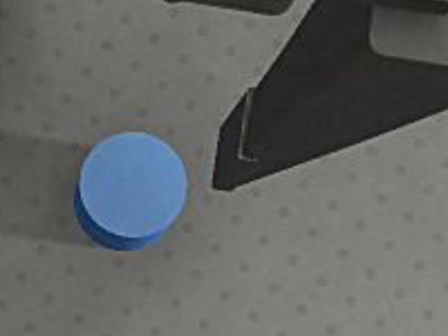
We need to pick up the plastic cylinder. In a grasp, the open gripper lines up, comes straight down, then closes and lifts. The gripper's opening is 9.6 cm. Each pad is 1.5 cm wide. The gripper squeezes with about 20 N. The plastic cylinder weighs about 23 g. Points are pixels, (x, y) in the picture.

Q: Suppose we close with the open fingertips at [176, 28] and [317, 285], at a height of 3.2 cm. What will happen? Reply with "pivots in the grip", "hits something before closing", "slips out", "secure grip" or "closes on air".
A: closes on air
